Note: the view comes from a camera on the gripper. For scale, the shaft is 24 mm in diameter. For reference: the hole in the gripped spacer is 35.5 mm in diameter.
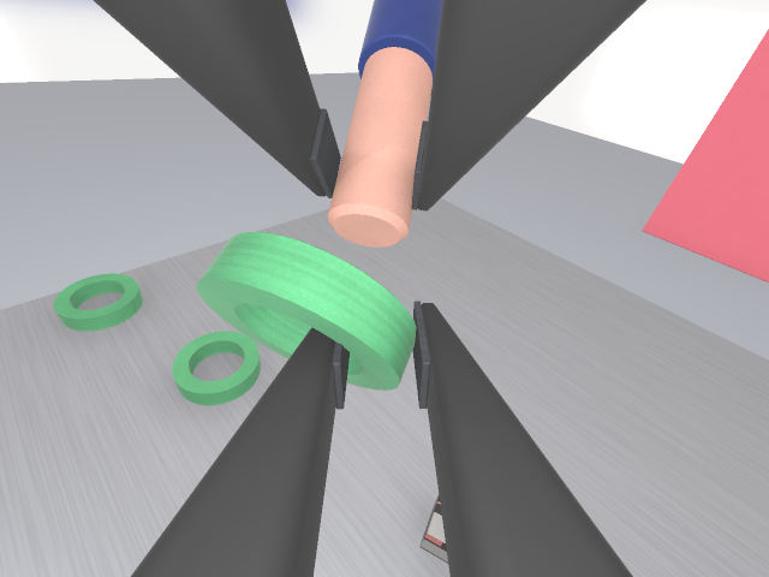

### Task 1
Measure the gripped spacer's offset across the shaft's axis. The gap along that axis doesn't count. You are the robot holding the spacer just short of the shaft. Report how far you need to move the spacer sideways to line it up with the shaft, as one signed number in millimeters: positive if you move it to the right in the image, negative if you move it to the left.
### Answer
+8.2 mm
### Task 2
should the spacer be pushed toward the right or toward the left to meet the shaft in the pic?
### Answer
toward the right
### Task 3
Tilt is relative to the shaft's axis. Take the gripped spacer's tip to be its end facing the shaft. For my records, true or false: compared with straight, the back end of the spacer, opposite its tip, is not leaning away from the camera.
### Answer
True
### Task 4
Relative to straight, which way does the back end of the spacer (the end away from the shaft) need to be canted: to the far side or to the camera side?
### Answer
Far side
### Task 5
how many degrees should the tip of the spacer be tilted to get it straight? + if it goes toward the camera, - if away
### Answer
+7°
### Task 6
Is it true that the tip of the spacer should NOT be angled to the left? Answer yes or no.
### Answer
no
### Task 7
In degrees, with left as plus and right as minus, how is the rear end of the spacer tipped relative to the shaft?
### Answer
+14°
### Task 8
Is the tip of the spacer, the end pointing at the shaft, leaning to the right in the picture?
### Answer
Yes
